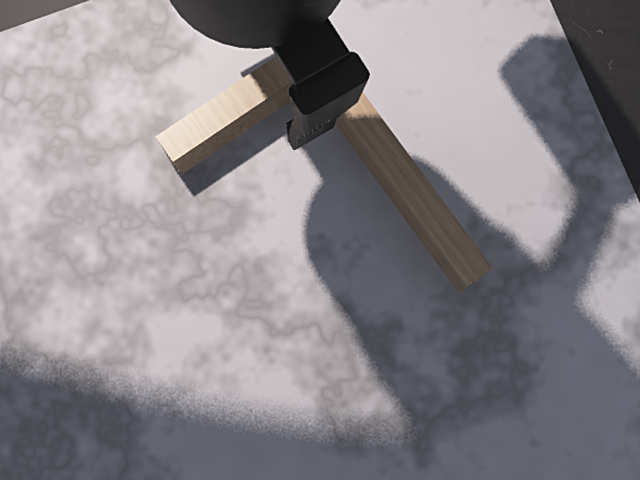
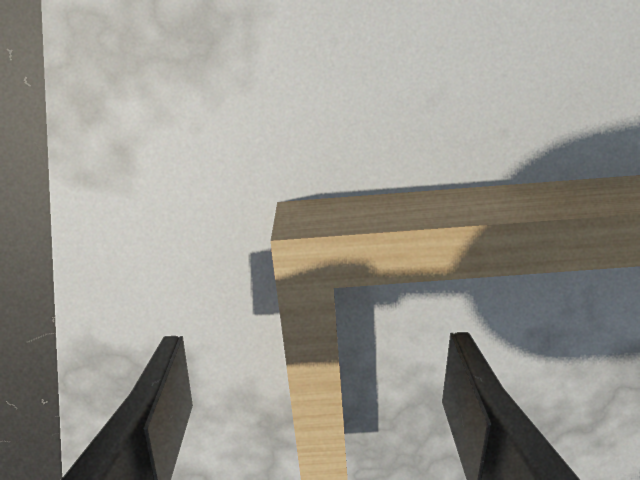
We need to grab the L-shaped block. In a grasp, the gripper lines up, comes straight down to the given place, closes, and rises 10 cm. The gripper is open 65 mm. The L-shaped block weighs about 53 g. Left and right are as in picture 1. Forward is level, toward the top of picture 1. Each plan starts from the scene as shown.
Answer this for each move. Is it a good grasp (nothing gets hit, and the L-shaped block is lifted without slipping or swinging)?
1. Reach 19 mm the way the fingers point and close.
Yes
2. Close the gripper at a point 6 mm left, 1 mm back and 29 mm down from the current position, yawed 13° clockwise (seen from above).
Yes
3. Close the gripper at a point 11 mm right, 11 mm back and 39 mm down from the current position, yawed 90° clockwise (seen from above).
No
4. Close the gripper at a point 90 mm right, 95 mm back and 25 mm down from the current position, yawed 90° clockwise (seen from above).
Yes
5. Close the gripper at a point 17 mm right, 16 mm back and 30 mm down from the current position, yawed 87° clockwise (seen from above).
Yes
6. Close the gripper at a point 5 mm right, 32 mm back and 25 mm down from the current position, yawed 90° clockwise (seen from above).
No
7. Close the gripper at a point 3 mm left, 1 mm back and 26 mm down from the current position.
Yes
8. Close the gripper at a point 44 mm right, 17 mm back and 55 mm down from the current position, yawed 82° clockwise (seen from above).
No
